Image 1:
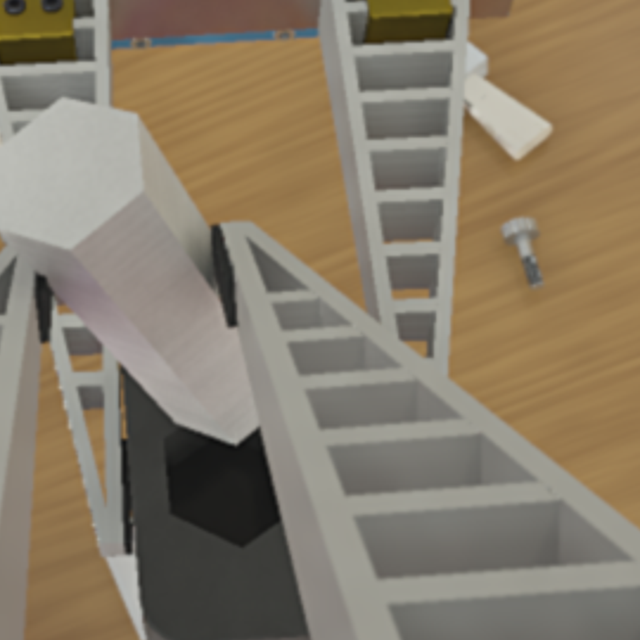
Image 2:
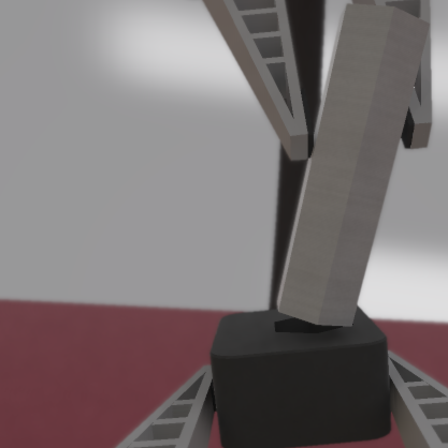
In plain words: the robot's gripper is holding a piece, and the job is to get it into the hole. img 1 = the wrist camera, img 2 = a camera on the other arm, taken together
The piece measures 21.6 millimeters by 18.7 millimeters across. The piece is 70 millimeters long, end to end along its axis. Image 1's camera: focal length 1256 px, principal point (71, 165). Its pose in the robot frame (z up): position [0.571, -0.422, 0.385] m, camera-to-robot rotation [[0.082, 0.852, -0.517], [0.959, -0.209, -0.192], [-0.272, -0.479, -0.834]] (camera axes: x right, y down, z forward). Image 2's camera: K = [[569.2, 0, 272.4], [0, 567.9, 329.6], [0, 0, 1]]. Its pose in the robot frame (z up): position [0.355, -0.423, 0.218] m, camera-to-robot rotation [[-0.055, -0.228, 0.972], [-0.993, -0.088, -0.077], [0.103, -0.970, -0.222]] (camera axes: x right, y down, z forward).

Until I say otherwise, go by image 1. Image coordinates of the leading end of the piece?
(227, 380)
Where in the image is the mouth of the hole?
(232, 470)
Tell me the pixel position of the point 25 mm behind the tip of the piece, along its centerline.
(180, 319)
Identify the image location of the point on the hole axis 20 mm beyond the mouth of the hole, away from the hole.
(236, 429)
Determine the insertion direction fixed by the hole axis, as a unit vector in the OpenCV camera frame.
[0.08, 0.51, 0.86]
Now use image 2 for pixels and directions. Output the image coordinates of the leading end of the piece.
(313, 313)
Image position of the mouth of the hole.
(312, 323)
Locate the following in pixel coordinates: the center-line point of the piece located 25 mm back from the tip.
(336, 217)
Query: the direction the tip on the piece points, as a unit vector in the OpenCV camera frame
[-0.21, 0.94, 0.26]
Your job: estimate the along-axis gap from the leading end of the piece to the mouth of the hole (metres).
0.005
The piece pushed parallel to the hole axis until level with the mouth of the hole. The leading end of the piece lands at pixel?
(314, 334)
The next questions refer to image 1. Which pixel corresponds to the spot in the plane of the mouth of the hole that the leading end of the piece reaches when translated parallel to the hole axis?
(227, 392)
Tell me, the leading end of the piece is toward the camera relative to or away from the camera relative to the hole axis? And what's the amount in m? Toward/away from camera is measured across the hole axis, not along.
0.013 m away
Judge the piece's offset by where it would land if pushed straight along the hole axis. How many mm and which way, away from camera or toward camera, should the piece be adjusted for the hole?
13 mm toward the camera.
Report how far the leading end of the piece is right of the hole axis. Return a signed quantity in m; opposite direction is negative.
-0.002
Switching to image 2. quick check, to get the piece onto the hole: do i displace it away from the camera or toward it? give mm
away from the camera, 13 mm
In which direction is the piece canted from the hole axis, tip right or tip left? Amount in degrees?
17° left
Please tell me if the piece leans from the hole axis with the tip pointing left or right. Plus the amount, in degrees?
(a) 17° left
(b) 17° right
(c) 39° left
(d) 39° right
a
